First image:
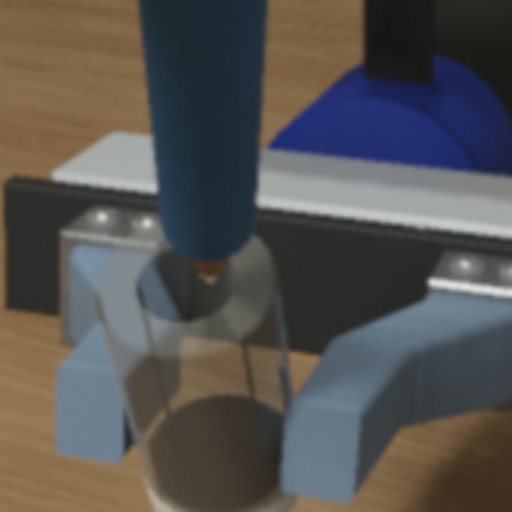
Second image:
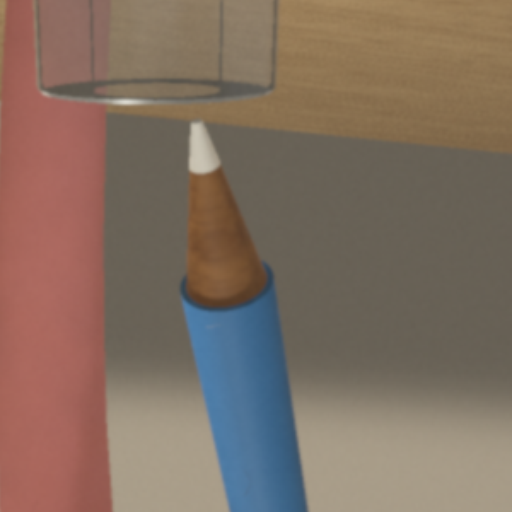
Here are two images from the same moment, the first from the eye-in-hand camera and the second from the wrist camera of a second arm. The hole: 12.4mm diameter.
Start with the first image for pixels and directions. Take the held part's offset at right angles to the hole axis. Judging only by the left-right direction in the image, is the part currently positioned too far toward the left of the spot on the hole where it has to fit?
No
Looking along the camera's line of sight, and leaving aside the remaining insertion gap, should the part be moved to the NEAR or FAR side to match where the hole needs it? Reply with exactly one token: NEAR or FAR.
FAR
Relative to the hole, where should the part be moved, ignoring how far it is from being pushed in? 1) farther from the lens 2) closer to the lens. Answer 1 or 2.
1
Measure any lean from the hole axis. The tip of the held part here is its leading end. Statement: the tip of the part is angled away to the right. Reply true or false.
false
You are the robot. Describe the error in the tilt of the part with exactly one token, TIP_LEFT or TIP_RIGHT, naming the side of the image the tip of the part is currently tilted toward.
TIP_LEFT
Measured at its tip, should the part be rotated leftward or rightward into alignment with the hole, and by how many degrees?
Rightward, 3°
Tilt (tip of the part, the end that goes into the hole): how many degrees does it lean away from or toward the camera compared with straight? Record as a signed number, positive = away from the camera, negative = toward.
21°
